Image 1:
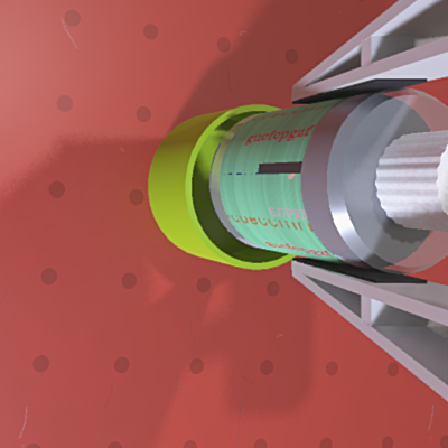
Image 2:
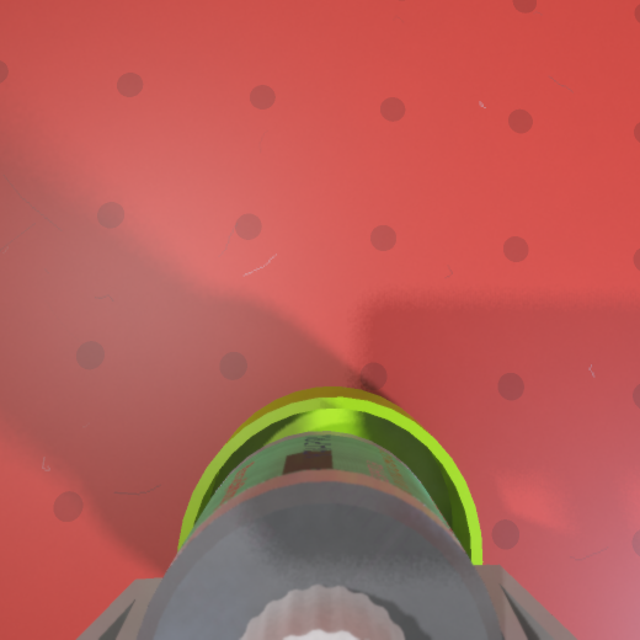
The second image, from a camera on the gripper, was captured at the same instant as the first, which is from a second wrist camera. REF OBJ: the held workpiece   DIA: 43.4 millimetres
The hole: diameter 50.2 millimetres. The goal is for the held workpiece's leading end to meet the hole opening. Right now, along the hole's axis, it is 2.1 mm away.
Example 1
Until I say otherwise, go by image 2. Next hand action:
It's lined up and straight, so push it straight in.

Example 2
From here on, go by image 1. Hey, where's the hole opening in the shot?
(259, 186)

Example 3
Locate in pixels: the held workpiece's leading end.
(264, 180)

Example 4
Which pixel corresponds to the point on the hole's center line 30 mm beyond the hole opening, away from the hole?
(345, 188)

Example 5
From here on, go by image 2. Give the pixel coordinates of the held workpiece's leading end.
(320, 558)

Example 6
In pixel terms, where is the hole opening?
(332, 555)

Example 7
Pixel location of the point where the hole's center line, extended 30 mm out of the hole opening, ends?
(335, 627)

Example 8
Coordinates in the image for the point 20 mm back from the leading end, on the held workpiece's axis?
(320, 604)

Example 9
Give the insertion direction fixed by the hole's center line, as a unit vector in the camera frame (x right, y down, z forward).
[-0.06, 0.18, 0.98]

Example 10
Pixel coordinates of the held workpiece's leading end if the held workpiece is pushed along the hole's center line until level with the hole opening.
(320, 554)

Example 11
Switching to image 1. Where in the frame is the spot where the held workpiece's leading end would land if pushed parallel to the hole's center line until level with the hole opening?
(259, 180)

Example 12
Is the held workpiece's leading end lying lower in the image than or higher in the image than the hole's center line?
higher

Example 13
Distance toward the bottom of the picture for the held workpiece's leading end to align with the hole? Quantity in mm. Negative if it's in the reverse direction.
2.1
